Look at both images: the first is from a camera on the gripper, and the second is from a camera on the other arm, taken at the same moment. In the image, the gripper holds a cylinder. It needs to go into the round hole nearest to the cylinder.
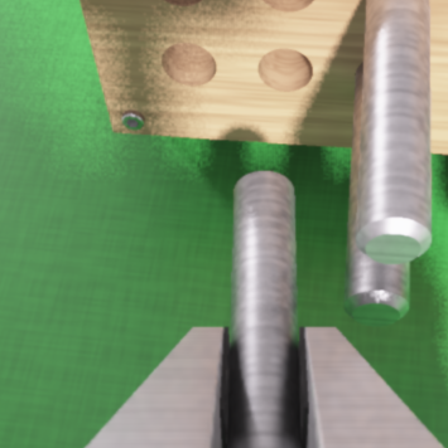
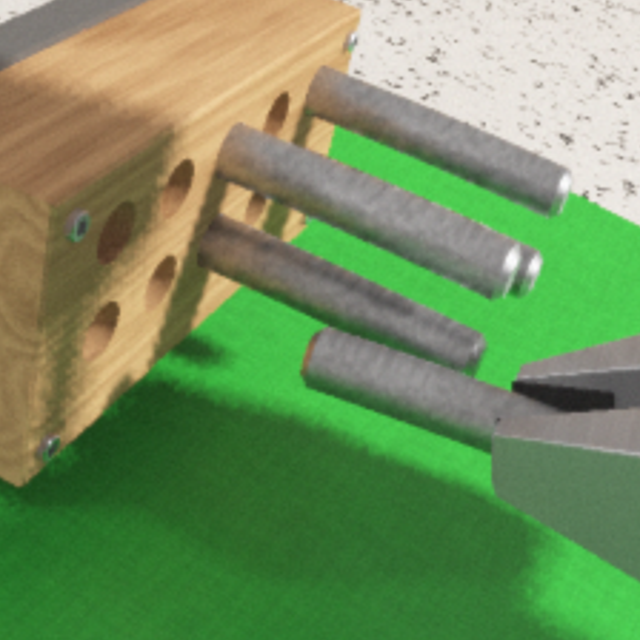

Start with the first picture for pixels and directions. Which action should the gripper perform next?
Tilt the cylinder's back end 5 degrees left and 5 degrees away from the camera, pivoting on its tip. Move the cylinder 1.6 mm right and 0.7 mm away from the camera. Then guide it straight in.
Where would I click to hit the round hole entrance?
(285, 70)
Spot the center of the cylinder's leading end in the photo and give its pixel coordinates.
(264, 186)
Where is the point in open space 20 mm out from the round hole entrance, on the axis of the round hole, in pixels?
(276, 151)
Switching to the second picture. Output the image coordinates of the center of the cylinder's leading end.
(309, 354)
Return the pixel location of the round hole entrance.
(160, 282)
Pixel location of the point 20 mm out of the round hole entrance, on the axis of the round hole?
(264, 331)
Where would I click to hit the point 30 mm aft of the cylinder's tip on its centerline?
(485, 417)
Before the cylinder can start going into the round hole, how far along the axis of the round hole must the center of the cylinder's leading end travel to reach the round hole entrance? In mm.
28.8 mm
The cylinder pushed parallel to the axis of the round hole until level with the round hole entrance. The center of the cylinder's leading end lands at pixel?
(156, 282)
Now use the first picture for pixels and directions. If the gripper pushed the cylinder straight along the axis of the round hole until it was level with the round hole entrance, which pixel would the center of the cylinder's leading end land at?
(277, 67)
